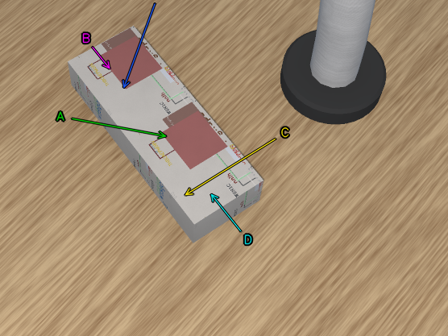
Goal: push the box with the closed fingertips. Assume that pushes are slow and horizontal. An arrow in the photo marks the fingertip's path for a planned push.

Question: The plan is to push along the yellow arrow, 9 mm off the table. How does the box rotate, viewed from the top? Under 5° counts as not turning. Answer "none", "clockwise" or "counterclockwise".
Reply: clockwise

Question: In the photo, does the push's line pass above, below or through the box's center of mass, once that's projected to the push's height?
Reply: Below it

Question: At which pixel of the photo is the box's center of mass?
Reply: (162, 129)

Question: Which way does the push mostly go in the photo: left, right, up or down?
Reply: left
